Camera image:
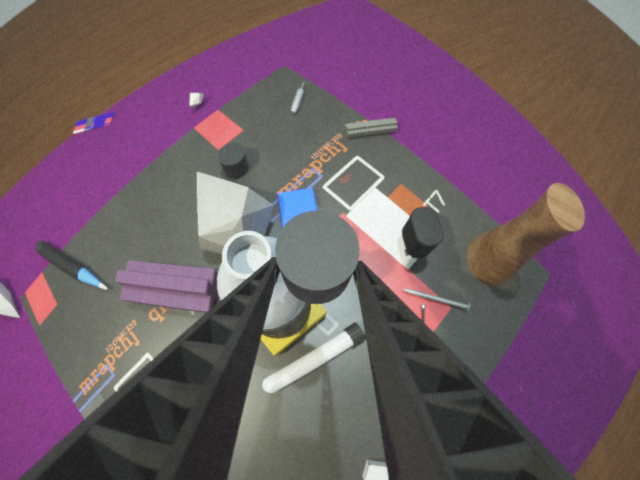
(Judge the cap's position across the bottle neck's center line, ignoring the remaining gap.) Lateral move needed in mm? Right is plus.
-25.2 mm
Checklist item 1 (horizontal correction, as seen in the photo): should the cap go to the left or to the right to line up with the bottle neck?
Left
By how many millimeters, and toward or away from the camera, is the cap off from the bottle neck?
16.5 mm toward the camera.
